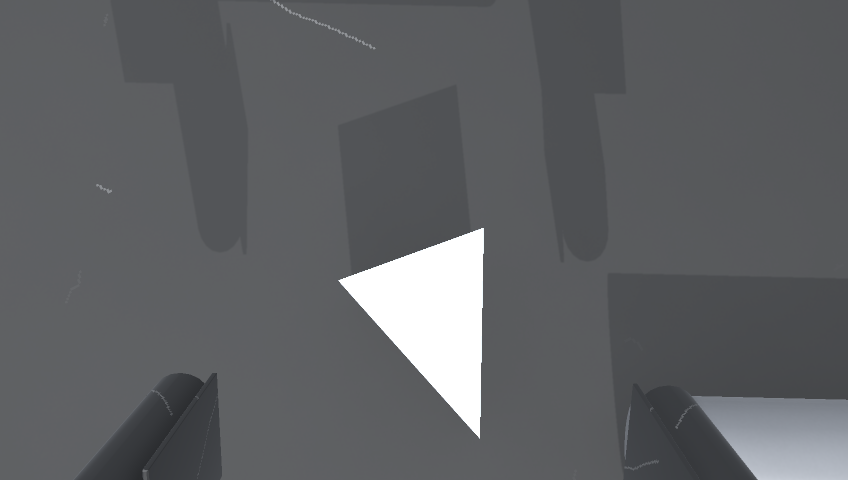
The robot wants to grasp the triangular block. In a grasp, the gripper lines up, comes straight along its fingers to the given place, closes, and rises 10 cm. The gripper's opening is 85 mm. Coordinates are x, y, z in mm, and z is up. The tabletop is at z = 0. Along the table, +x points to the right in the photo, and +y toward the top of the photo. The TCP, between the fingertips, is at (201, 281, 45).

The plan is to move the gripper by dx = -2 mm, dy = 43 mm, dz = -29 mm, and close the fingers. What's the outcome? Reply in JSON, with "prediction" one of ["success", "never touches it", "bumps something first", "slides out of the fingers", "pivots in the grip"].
{"prediction": "success"}
